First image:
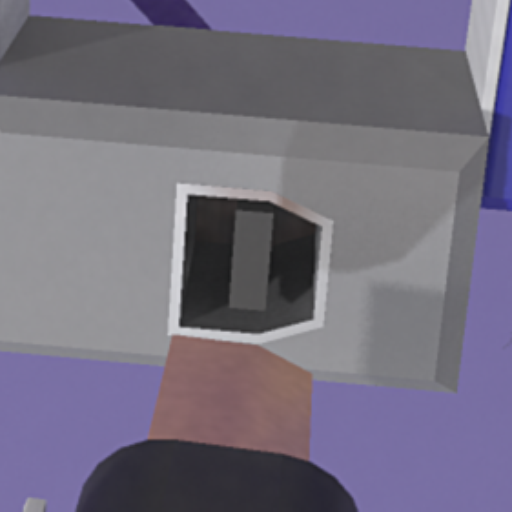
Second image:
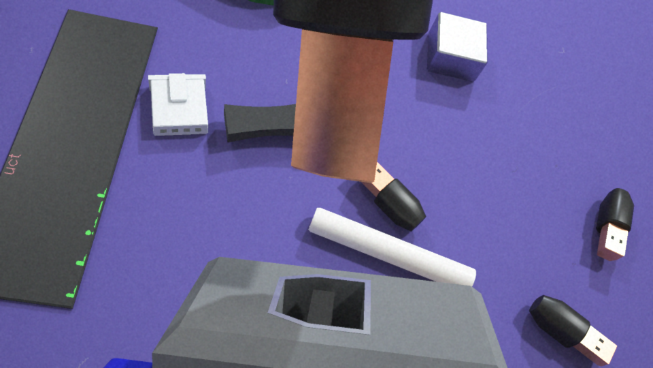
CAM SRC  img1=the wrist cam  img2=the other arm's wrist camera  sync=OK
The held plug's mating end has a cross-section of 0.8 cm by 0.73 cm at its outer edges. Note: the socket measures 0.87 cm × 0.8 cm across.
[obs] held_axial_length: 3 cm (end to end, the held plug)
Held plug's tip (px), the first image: [236, 411]
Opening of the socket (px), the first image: [250, 267]
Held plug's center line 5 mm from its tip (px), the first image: [229, 462]
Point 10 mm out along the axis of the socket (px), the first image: [241, 351]
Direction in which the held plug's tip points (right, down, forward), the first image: [0.08, -0.25, 0.97]
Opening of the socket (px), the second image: [322, 299]
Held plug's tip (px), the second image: [335, 163]
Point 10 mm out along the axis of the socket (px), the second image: [331, 201]
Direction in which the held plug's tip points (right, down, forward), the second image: [-0.10, 0.93, 0.36]
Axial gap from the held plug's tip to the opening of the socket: 13.0 mm
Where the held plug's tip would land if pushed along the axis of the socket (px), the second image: [323, 290]
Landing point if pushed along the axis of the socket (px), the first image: [248, 294]
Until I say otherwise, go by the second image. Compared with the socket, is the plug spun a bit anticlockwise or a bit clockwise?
clockwise
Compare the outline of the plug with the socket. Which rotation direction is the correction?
Counterclockwise
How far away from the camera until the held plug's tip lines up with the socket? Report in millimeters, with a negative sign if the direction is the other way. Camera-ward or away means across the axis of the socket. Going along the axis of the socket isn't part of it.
-1.8
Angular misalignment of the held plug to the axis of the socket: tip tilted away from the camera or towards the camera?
Away
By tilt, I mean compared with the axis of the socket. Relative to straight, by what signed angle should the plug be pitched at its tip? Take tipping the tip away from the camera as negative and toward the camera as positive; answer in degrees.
+3°
